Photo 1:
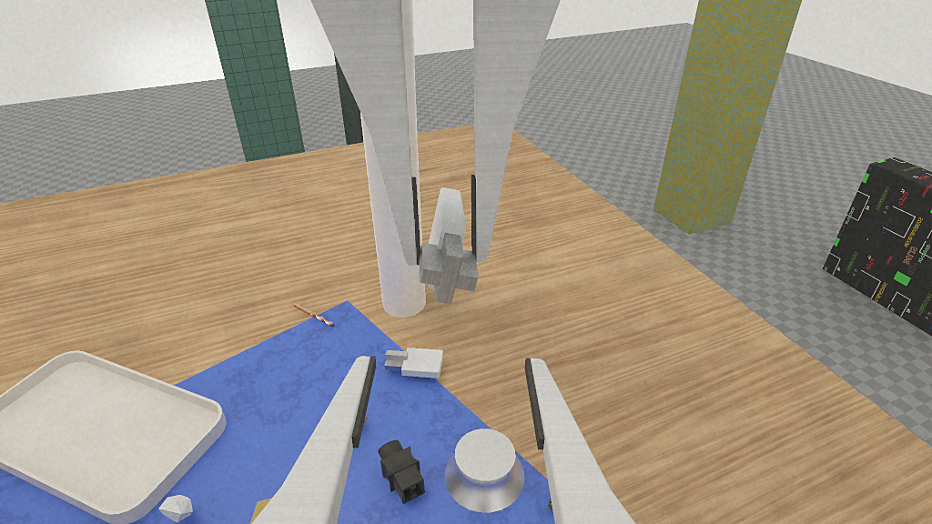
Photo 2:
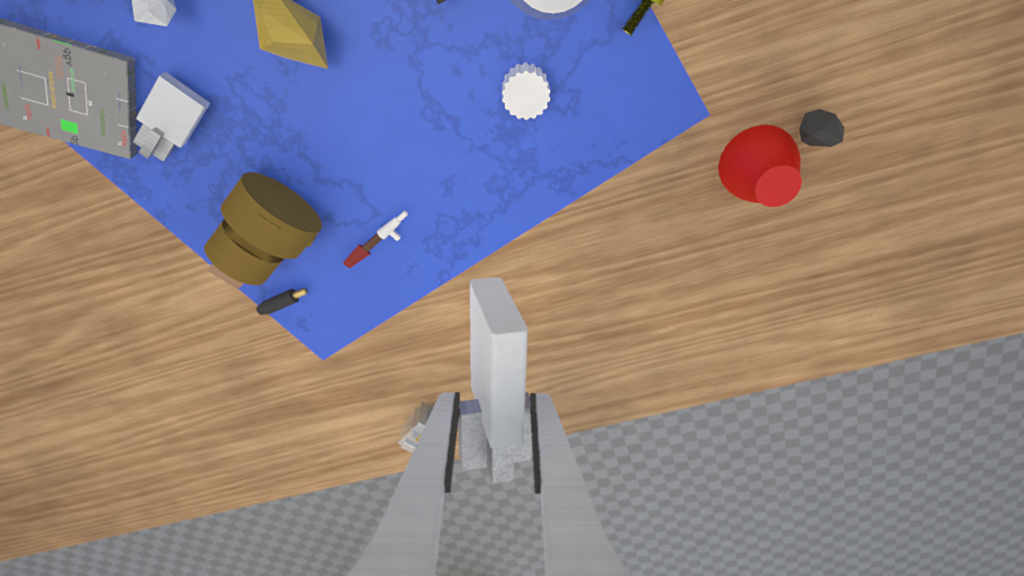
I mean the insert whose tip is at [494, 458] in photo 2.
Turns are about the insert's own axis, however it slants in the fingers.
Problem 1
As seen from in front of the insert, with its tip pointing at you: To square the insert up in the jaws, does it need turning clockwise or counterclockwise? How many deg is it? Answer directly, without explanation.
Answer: Counterclockwise, 14°

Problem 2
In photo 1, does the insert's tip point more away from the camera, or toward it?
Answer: Toward
